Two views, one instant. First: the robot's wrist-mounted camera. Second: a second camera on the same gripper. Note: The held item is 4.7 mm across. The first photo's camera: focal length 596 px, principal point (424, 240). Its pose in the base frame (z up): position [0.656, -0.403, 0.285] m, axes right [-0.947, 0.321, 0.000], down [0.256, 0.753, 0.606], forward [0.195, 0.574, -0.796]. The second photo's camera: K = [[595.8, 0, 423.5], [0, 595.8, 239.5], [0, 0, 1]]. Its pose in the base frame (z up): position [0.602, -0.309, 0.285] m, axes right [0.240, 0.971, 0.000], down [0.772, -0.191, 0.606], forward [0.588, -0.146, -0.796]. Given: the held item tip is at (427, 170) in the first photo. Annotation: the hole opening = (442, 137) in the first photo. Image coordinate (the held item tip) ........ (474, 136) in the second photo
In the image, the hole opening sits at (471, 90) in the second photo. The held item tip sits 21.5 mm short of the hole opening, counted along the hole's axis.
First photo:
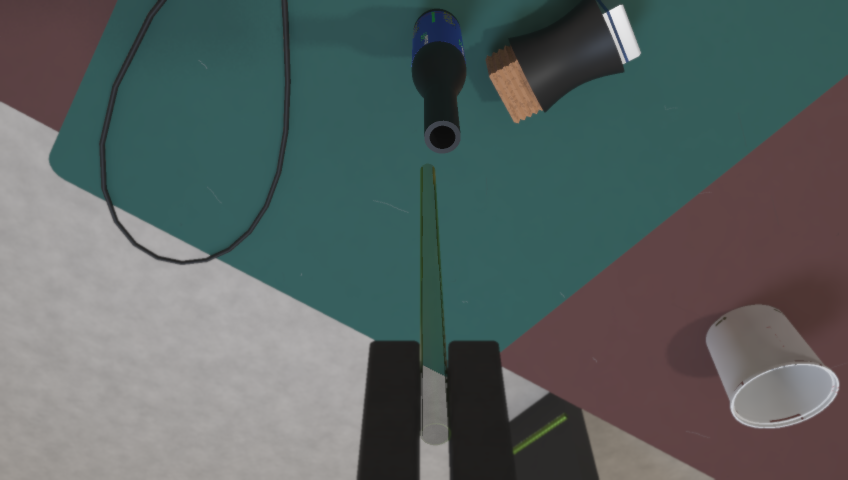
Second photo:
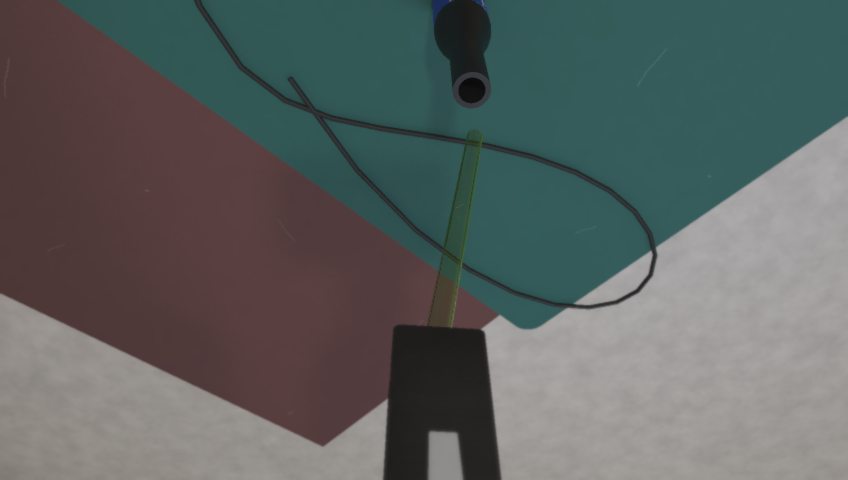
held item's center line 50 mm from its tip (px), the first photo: (430, 252)
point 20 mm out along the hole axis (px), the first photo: (444, 168)
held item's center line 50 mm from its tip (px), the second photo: (456, 234)
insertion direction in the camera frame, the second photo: [0.00, -0.61, 0.80]
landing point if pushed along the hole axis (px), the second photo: (470, 105)
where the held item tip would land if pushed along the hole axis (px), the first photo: (427, 137)
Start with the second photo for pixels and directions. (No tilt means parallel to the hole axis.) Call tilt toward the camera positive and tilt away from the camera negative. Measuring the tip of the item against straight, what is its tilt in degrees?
-3°
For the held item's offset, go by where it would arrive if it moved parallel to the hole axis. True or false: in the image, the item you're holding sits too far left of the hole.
True
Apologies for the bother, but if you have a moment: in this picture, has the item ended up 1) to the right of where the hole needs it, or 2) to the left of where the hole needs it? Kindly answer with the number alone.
2
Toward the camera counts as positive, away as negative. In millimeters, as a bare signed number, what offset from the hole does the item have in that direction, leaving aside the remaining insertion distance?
-5
